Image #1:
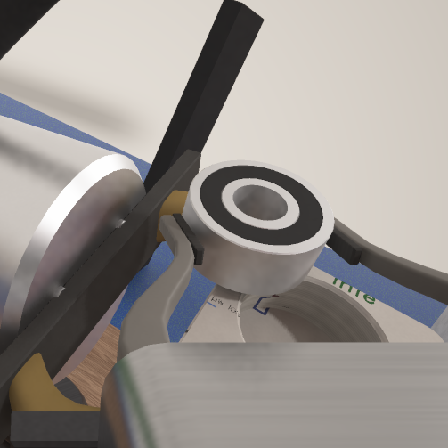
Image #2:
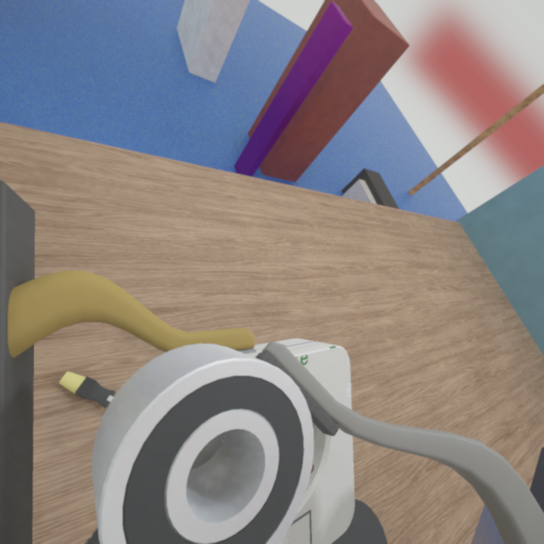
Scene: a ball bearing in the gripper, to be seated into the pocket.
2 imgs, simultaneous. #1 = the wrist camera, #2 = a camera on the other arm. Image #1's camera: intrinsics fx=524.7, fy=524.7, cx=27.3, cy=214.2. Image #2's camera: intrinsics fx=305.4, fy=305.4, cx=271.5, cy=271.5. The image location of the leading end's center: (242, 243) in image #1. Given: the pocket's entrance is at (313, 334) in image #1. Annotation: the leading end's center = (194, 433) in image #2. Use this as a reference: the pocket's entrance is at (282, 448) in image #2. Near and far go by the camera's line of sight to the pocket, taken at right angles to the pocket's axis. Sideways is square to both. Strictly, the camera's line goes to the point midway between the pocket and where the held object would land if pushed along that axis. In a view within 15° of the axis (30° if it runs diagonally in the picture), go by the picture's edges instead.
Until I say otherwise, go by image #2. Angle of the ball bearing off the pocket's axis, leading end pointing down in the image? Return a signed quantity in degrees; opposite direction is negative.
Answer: -4
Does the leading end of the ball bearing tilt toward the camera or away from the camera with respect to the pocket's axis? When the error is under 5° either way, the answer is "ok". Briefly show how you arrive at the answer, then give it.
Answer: If it were straight, the ball bearing would be seen about 34° from end-on
It's seen about 31° from end-on
Its tail end leans 34 - 31 = 3° toward the camera, so its leading end points away from the camera
Answer: ok
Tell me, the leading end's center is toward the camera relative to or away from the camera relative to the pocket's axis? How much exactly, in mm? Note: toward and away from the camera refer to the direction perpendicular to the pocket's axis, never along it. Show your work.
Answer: Image #2: leading end at (194, 433), pocket at (282, 448)
Image #1: leading end at (242, 243), pocket at (313, 334)
Let g be the gap along the axis, d the offset away from image #2's camera, and s the offset downward in image #2
s ≈ 7.6 mm
In image #2 it looks -16.2 mm out along the axis: 0.73 g + 0.68 d - 0.04 s = -16.2
In image #1 it looks 7.3 mm out along the axis: 0.69 g - 0.37 d - 0.63 s = 7.3
Solving: g = 3.2 mm, d = -26.8 mm
Answer: Toward, 26.8 mm
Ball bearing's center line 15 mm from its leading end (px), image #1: (259, 203)
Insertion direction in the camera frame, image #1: [-0.08, 0.68, 0.73]
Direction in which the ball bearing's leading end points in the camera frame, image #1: [0.00, 0.72, 0.70]
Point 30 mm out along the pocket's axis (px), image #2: (393, 517)
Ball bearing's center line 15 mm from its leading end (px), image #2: (227, 472)
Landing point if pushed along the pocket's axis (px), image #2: (187, 427)
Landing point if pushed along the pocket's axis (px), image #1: (237, 251)
